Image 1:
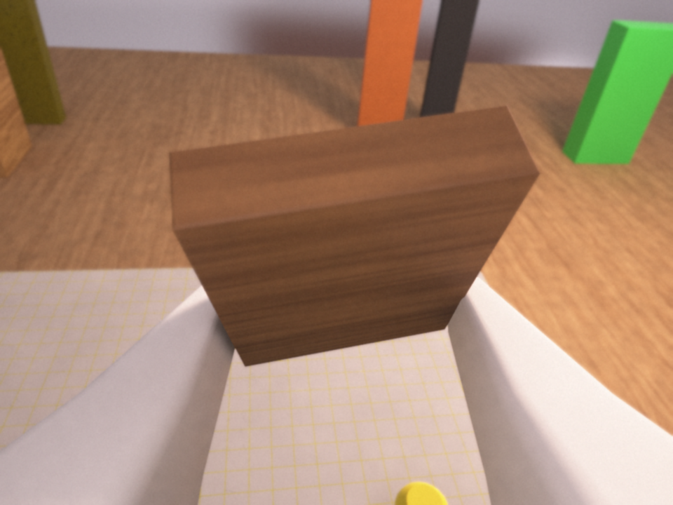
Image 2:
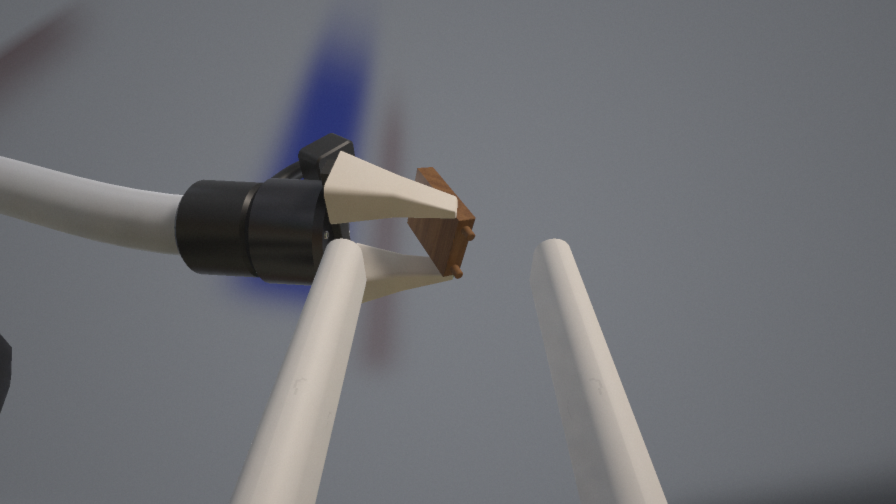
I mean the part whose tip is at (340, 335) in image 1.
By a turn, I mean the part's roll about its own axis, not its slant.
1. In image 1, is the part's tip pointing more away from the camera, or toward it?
away

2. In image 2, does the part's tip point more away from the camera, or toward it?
toward

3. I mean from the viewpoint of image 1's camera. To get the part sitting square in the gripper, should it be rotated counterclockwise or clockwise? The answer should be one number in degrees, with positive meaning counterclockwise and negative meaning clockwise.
-11
